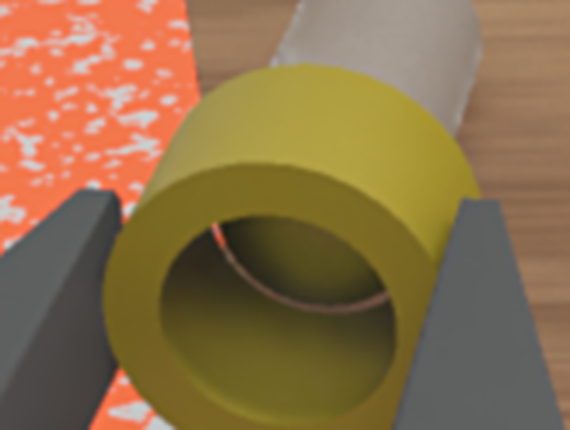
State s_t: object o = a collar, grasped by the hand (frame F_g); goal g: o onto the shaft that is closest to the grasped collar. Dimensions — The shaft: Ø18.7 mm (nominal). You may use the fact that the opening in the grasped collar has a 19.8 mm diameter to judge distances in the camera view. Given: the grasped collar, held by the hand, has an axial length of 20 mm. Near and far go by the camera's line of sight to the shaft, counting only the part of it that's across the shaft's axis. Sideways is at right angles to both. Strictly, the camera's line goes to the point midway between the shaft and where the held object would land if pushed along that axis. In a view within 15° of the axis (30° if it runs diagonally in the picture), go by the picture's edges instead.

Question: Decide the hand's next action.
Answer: It's lined up and straight, so push it straight on.

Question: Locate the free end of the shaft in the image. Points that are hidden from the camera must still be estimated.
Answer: (318, 213)

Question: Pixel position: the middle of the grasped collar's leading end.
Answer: (321, 214)

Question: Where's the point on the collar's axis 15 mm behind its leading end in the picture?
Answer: (289, 294)

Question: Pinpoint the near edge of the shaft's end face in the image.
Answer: (353, 126)

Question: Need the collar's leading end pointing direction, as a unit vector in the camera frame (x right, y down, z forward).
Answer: [0.05, -0.55, 0.84]

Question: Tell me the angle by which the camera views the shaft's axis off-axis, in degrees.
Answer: 29 deg

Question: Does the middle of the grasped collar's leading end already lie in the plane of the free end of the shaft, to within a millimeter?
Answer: Yes

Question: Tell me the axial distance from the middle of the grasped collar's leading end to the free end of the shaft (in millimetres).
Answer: 0.2 mm

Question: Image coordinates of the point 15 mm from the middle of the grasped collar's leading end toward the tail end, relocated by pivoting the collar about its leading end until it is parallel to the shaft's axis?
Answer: (289, 294)

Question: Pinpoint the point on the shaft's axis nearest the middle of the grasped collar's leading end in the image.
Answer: (317, 214)

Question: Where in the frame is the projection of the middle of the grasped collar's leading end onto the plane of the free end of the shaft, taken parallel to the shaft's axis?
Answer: (321, 213)
